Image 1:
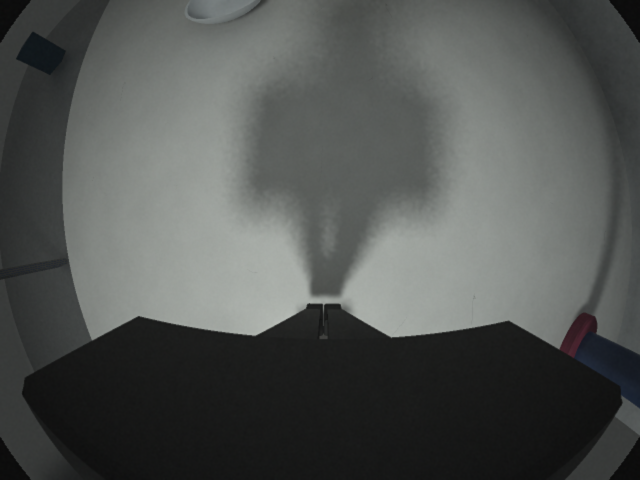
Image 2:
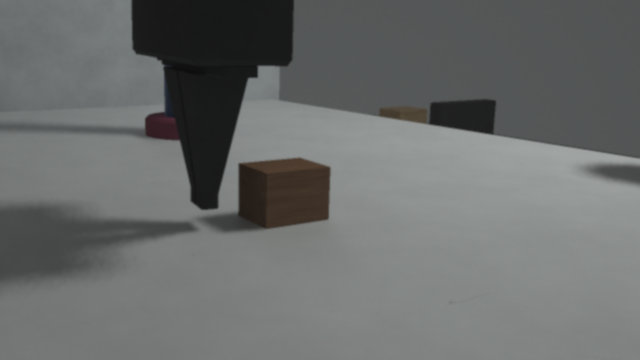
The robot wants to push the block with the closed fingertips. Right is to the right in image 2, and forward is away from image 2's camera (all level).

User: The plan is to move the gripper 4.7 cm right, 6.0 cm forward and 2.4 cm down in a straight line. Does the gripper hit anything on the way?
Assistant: Yes.
